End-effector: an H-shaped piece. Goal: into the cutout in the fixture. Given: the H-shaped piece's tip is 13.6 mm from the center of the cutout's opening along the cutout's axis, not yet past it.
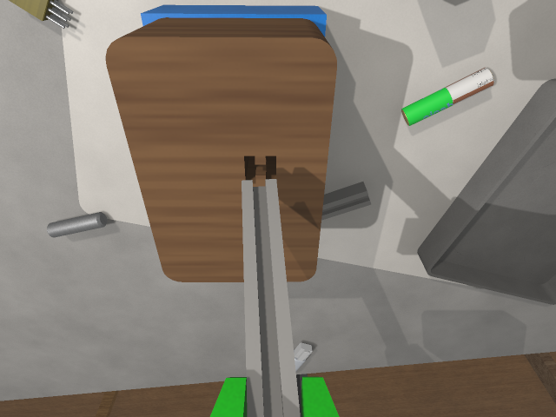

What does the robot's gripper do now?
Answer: Tilt the H-shaped piece's tail end 5.9° to the left and 19.0° nearer to the camera, pivoting on its tip. Then guide it straight in.

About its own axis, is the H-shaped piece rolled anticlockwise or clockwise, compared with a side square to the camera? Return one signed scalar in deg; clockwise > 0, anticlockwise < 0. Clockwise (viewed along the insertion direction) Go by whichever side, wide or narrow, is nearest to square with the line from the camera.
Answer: +0.8

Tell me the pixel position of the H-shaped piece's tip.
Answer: (259, 190)

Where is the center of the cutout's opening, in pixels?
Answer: (260, 170)

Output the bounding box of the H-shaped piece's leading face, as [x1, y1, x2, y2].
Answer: [241, 179, 276, 200]

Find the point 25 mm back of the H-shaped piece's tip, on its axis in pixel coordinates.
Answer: (263, 258)

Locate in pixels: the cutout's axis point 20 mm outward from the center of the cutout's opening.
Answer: (258, 201)

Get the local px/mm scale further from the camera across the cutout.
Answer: 2.4

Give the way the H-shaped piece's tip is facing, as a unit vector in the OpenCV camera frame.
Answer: [-0.08, -0.82, 0.57]

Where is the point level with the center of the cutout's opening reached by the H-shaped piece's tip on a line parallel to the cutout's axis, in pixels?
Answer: (260, 170)

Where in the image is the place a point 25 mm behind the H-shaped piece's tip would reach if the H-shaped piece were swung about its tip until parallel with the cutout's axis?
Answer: (256, 240)

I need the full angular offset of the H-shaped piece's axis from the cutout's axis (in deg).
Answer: 19.9°
